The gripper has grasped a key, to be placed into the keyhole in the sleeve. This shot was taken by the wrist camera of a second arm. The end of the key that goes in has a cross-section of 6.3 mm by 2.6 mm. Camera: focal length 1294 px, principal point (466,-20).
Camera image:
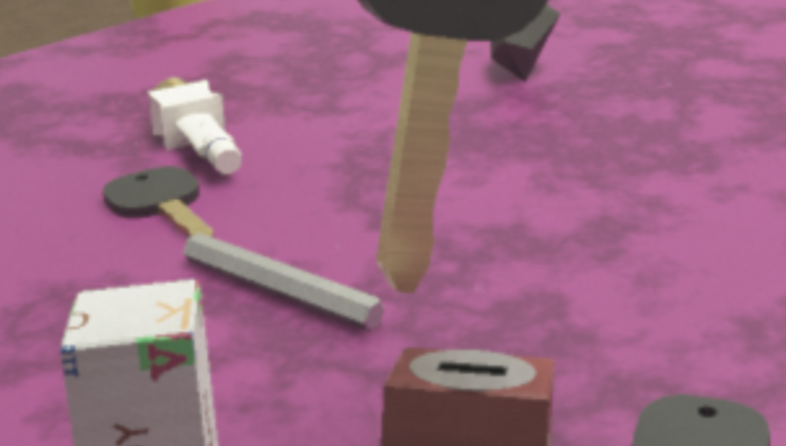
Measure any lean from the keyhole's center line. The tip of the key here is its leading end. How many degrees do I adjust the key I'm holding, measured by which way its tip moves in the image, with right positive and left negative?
6°
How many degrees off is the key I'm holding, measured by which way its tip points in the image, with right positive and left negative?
-6°
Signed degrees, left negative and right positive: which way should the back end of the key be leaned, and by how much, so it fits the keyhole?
-6°
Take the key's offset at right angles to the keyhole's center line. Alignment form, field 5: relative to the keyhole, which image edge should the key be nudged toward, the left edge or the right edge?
Right edge
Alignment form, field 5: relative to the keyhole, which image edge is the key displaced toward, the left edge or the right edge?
Left edge
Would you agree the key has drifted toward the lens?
No
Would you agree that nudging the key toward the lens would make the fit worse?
No
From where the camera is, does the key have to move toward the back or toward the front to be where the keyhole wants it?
front
